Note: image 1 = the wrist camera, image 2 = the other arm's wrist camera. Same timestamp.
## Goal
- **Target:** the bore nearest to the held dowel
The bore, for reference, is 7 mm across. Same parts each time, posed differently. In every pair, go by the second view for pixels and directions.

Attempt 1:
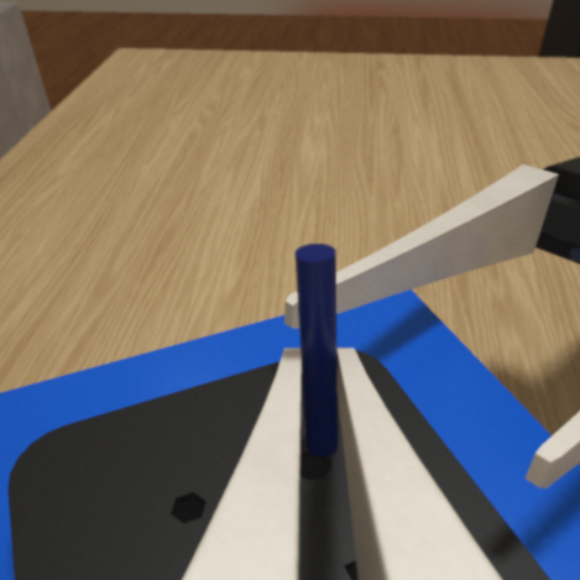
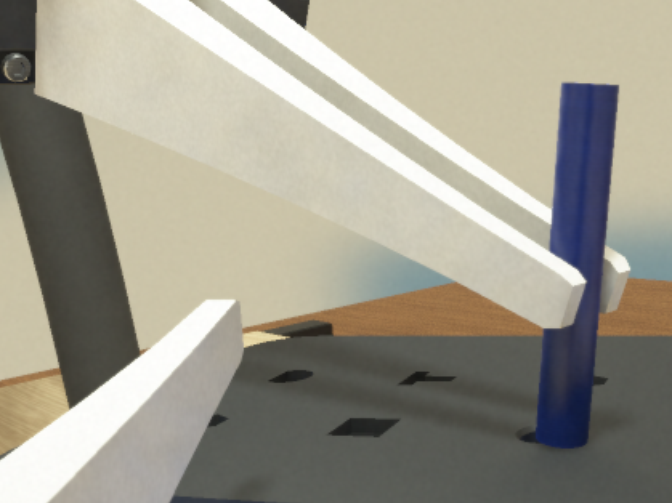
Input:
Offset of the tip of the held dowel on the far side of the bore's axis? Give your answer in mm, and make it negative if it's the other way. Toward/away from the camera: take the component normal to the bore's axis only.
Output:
-4.3
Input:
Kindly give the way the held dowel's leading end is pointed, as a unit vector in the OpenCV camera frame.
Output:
[-0.05, 0.96, 0.26]

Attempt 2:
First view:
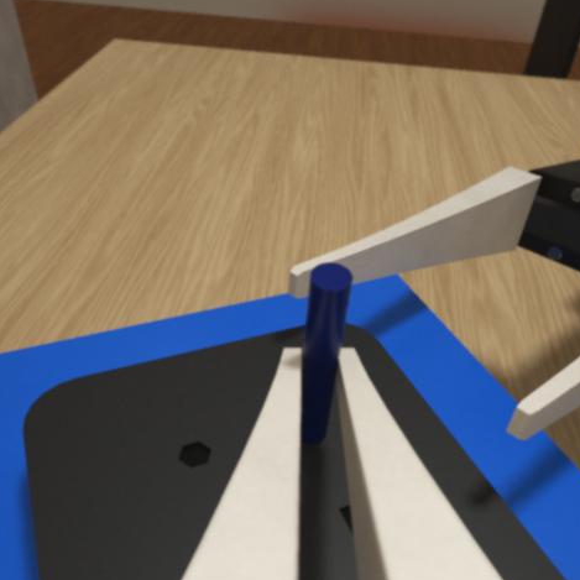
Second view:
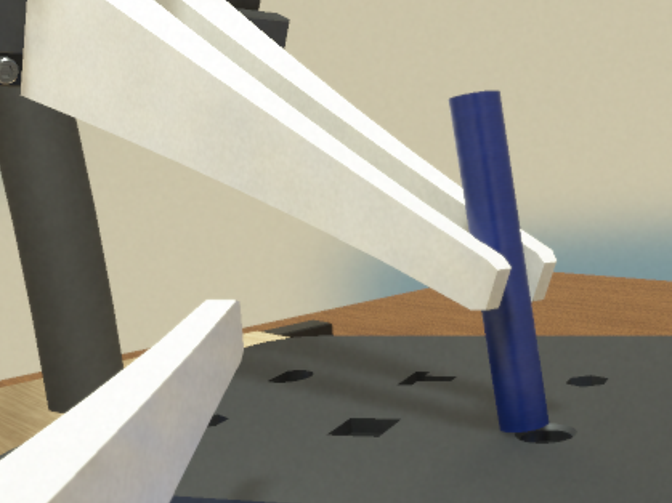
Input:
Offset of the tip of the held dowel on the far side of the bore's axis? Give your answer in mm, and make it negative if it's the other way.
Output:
2.2
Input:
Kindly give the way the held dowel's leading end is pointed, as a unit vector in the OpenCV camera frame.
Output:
[0.16, 0.98, 0.14]
